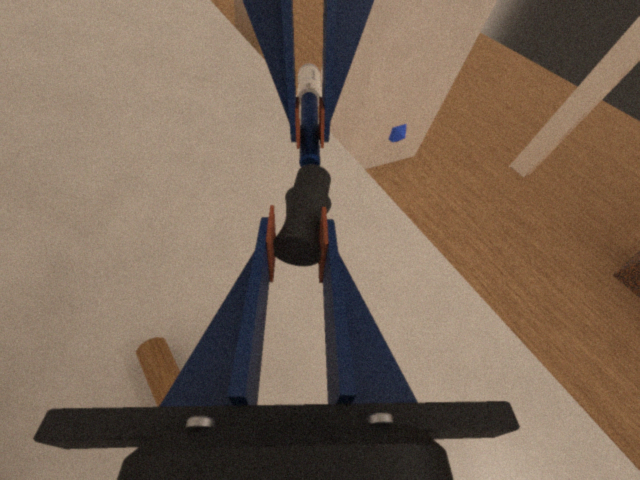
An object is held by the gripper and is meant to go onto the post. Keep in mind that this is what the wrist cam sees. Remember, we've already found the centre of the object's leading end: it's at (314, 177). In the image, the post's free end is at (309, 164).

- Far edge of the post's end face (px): (310, 171)
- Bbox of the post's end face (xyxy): [301, 157, 318, 171]
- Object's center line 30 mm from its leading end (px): (300, 231)
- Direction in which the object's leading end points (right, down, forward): [0.15, -0.80, 0.58]
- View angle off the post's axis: 37°
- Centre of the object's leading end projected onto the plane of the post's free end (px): (313, 164)

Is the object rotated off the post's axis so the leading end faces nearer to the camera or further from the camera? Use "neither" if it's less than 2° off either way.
Nearer

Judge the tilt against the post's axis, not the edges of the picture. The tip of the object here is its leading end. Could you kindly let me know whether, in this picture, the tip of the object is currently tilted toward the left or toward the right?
The tip is tilted toward the right.

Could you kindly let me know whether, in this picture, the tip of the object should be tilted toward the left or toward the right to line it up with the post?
The tip should be tilted toward the left.

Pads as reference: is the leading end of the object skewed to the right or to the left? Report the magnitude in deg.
Right, 10°
